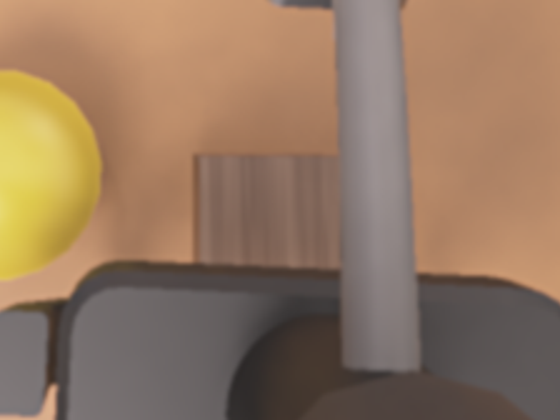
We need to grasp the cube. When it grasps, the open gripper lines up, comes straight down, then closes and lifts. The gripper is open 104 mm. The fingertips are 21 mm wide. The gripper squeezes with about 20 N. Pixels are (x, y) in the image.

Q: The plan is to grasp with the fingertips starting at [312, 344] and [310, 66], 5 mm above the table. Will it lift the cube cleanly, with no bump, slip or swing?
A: Yes
